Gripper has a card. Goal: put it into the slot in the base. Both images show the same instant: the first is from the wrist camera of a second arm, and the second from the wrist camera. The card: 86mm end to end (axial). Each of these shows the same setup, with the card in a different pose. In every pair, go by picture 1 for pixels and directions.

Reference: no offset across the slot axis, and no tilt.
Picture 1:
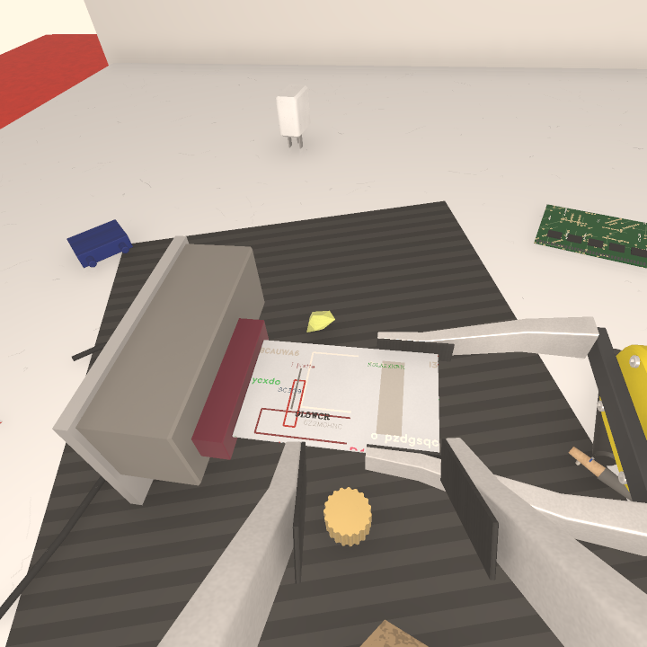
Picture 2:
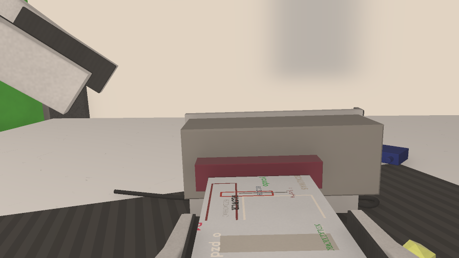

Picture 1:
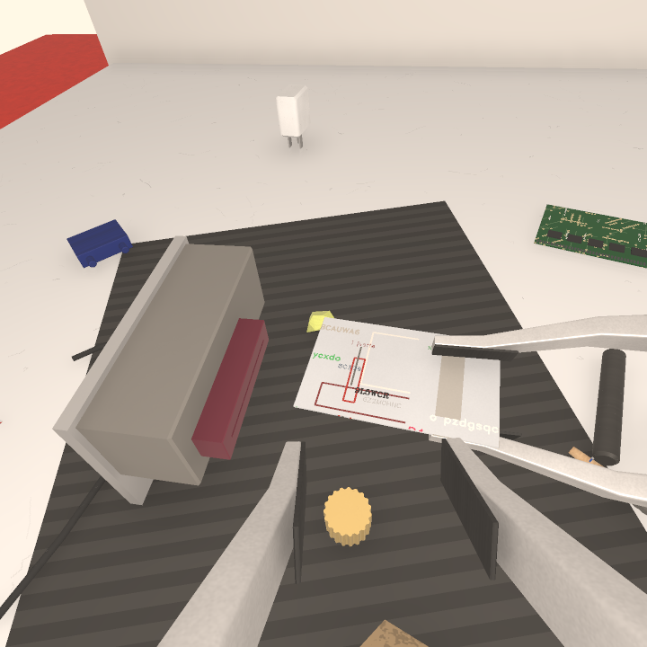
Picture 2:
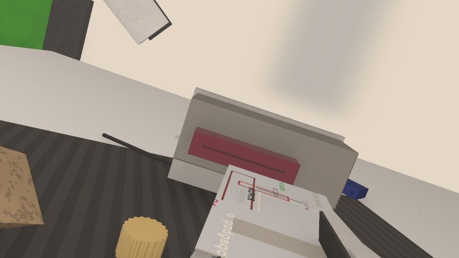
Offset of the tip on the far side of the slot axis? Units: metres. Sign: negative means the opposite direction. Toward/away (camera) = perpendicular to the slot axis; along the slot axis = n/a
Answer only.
0.009
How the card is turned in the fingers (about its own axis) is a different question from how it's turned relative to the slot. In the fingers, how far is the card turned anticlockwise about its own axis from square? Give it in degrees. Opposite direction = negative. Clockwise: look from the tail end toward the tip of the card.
-19
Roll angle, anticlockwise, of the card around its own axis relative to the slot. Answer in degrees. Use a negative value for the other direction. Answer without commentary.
1
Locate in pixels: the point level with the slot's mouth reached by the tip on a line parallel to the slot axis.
[257, 353]
